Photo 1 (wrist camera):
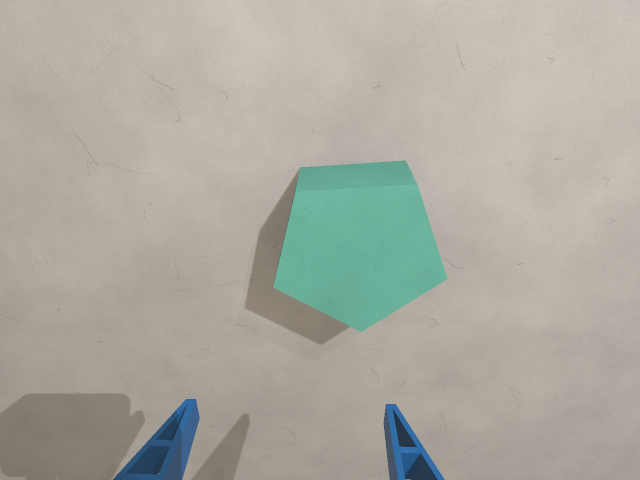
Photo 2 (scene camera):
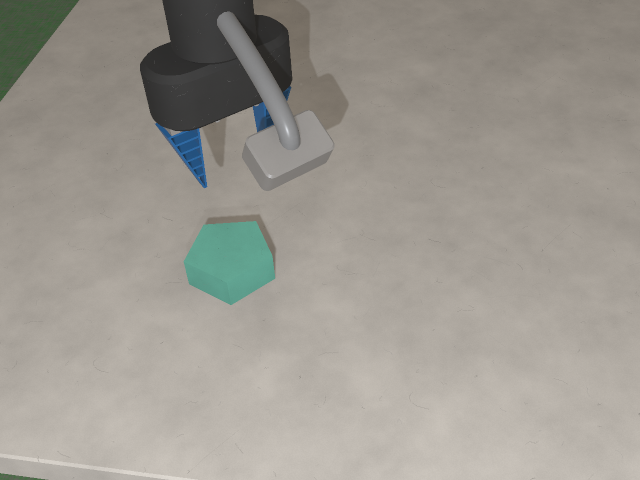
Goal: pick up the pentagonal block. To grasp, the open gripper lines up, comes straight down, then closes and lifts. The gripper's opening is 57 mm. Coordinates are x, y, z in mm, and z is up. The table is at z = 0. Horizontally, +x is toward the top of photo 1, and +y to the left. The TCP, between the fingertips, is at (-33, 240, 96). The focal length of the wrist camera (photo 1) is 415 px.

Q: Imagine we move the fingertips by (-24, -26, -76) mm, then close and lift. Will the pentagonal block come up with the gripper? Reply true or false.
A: false

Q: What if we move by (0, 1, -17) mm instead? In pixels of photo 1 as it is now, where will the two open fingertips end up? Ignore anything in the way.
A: (207, 367) and (374, 371)

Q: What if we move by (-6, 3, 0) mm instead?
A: (189, 422) and (372, 426)

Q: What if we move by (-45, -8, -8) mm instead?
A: (243, 472) and (395, 477)

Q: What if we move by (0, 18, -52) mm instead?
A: (189, 303) and (326, 306)
